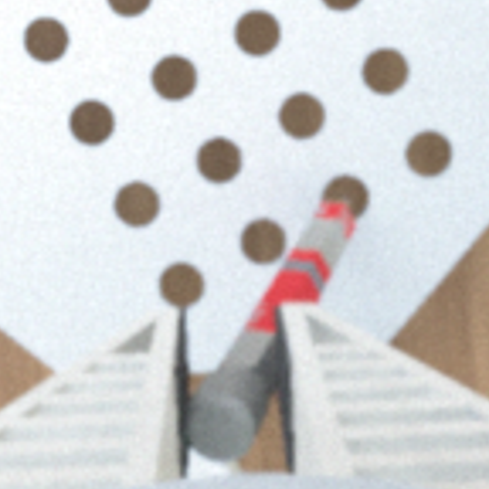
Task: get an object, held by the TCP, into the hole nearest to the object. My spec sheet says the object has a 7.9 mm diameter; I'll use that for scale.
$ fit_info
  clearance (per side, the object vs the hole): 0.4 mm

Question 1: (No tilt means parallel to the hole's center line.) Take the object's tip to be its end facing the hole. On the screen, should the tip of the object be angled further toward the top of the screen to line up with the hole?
No
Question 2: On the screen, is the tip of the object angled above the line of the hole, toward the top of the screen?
Yes
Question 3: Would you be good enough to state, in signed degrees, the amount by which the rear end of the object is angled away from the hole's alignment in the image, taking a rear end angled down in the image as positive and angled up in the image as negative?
+5°
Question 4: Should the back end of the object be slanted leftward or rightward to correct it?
It should be slanted rightward.
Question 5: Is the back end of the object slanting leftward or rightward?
It slants leftward.
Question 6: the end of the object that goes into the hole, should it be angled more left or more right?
left
